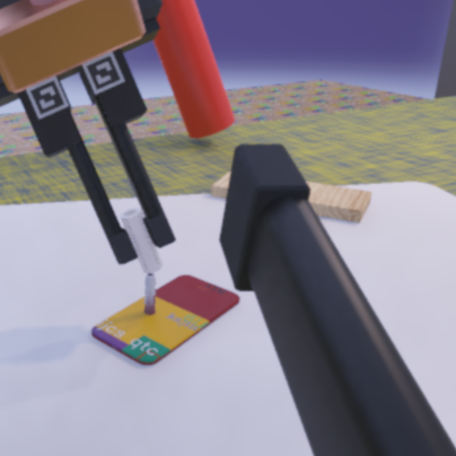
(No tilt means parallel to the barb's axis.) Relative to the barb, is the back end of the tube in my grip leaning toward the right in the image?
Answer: No

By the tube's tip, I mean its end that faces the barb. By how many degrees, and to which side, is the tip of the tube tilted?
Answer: 20° to the right

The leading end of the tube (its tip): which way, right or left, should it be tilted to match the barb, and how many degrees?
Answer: Left, 20°

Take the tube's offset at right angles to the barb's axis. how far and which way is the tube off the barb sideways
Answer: 1 mm right

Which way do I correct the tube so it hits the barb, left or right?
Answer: left
